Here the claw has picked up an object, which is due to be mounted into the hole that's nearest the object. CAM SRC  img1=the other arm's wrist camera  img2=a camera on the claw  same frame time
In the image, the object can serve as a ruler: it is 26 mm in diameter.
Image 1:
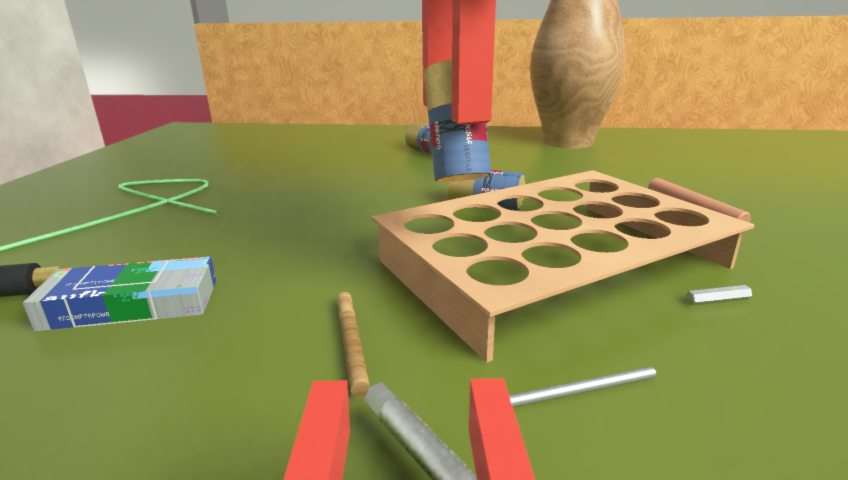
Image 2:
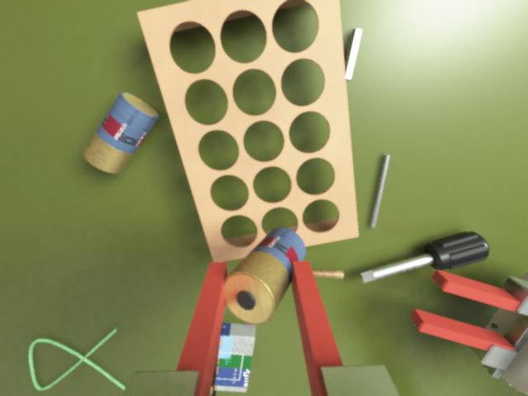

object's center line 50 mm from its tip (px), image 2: (246, 299)
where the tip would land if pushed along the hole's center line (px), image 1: (461, 244)
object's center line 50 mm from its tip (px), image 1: (452, 68)
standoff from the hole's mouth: 33.6 mm
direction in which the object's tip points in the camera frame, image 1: [0.10, 0.99, 0.00]
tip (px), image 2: (284, 247)
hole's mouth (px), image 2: (279, 224)
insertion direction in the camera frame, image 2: [-0.03, -0.32, 0.95]
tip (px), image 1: (463, 177)
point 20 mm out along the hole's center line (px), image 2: (282, 237)
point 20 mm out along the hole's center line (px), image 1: (460, 205)
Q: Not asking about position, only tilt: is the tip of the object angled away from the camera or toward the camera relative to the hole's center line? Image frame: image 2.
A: away
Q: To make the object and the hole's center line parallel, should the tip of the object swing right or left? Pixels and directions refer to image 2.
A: left
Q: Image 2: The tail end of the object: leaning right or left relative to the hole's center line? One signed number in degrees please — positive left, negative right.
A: 24
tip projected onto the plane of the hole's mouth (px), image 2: (280, 223)
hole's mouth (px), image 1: (459, 244)
